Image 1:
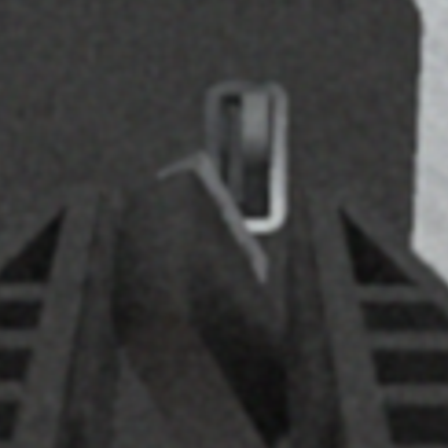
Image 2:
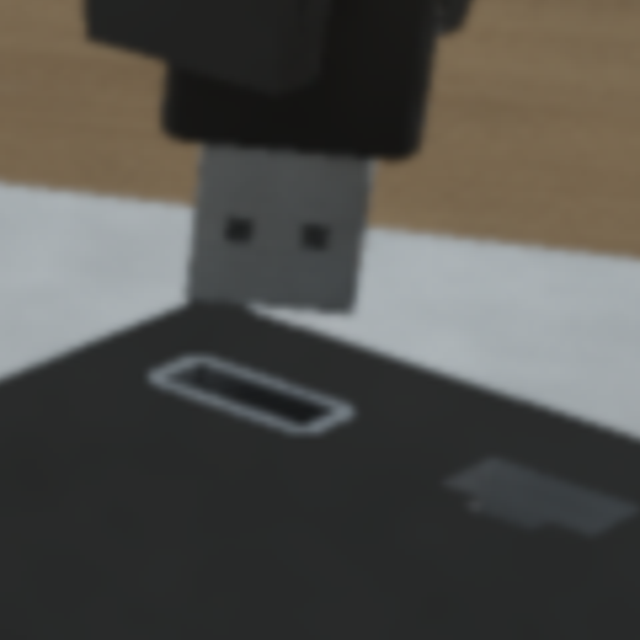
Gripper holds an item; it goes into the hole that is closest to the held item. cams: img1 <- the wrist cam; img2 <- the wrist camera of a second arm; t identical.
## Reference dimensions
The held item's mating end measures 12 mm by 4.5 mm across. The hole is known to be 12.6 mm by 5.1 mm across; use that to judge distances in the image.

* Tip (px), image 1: (213, 215)
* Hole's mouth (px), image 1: (245, 157)
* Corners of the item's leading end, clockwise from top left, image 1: (159, 171), (203, 148), (266, 259), (223, 280)
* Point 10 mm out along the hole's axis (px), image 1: (247, 195)
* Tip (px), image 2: (270, 297)
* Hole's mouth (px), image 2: (250, 394)
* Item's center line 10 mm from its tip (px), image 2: (287, 163)
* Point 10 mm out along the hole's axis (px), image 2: (269, 265)
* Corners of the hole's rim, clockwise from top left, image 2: (160, 379), (200, 362), (341, 410), (302, 428)
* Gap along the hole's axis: 9.0 mm
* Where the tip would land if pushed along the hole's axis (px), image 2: (253, 414)
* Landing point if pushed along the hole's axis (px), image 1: (213, 180)

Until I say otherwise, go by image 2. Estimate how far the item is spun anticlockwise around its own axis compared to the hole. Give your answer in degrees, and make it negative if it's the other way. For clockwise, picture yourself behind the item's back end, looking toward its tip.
29.0

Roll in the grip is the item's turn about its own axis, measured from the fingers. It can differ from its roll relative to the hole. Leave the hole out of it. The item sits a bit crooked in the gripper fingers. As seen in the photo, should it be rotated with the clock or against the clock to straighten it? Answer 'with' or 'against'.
with

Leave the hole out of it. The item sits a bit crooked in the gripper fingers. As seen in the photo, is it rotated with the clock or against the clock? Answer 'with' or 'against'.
against

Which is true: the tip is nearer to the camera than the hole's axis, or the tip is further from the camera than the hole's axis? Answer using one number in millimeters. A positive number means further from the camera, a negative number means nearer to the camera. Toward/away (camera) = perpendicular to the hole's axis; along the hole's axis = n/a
-3.8

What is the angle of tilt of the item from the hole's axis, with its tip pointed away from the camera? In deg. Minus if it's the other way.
1.9

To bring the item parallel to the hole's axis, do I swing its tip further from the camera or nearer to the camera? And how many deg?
1.9° nearer

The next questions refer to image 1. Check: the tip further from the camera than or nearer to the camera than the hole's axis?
Further

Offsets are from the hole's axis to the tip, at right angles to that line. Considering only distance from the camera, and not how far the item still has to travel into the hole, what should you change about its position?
Move it closer to the camera
